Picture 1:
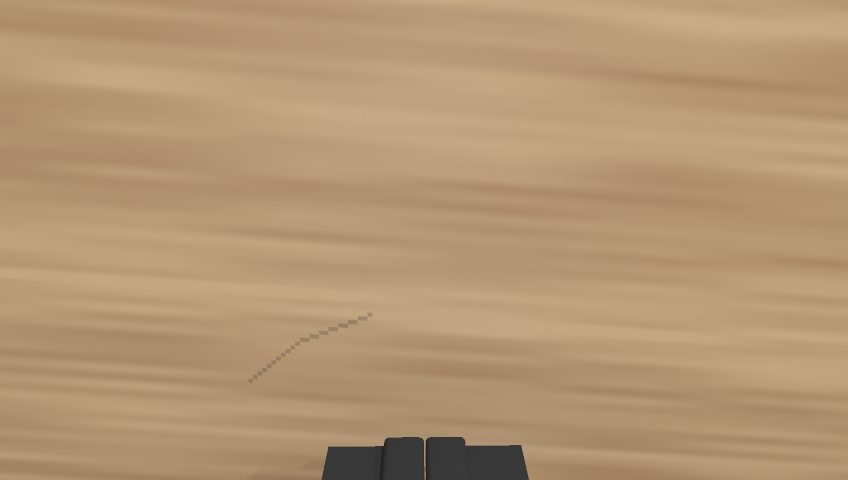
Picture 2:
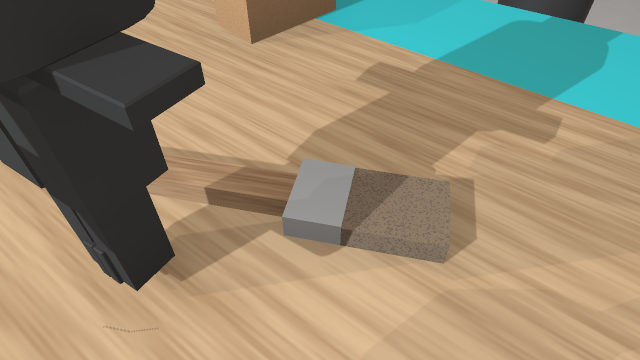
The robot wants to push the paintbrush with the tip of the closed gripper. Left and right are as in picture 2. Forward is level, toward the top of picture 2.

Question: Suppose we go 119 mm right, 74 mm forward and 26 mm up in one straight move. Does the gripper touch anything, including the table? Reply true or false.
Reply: false
